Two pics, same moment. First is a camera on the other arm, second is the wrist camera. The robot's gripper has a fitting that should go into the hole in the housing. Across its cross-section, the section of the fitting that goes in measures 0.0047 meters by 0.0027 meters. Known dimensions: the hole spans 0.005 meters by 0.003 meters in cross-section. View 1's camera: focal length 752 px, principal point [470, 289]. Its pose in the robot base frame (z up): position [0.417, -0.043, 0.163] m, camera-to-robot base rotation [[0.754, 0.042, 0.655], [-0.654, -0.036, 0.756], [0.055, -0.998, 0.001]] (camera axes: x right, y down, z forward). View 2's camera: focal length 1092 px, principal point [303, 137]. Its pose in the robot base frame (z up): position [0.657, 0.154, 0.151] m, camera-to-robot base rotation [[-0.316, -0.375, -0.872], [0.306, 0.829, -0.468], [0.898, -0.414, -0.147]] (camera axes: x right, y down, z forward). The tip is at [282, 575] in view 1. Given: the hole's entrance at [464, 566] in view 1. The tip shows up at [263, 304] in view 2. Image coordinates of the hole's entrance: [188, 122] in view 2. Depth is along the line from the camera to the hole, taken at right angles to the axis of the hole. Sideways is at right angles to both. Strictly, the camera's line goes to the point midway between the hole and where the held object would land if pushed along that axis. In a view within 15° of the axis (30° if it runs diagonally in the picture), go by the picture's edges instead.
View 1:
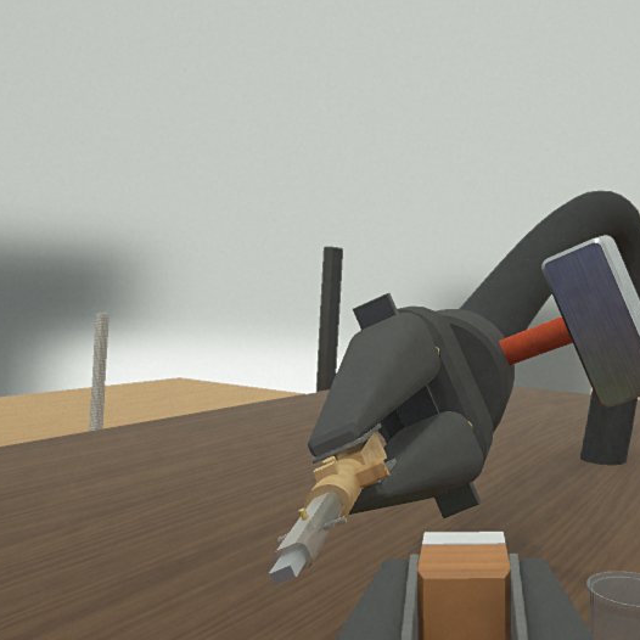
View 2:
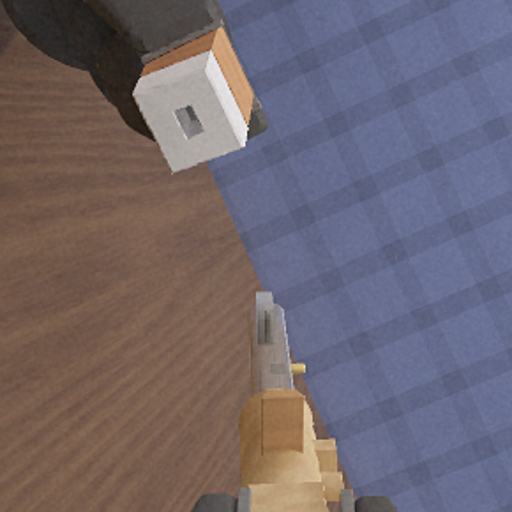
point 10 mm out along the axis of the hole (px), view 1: [463, 550]
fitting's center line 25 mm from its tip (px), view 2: [271, 381]
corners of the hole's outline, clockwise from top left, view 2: [173, 111], [190, 105], [203, 132], [186, 138]
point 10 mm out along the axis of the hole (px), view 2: [180, 148]
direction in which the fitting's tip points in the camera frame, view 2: [-0.08, -0.31, 0.95]
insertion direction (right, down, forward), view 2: [0.02, -0.41, 0.91]
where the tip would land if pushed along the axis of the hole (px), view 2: [264, 298]
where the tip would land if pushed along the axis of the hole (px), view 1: [280, 578]

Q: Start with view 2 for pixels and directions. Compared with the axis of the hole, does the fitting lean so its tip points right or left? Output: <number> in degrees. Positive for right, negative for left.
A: -4.6

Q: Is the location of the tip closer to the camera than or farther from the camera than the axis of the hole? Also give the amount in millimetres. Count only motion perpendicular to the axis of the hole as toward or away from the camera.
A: 30.3 mm farther

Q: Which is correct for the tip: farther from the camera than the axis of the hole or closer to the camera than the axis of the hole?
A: farther

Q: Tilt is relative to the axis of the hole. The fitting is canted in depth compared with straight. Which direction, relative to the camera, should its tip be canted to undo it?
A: Toward the camera

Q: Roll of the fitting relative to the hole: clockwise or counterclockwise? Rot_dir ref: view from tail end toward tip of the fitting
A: clockwise

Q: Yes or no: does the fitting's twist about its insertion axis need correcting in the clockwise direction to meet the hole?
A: No

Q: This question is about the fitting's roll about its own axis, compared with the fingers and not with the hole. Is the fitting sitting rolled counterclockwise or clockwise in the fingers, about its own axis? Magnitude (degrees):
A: 0.3° counterclockwise

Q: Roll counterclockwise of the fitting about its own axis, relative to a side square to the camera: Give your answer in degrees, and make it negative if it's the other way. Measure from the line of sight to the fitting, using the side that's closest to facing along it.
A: -5.1

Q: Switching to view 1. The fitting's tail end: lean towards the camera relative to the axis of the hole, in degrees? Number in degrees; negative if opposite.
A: 8.3

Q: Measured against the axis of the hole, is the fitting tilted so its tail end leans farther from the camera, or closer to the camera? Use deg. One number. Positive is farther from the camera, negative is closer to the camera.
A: -8.3

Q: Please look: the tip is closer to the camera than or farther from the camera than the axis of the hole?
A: farther

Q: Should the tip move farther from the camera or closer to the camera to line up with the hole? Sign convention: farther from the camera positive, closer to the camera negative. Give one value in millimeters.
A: -14.2
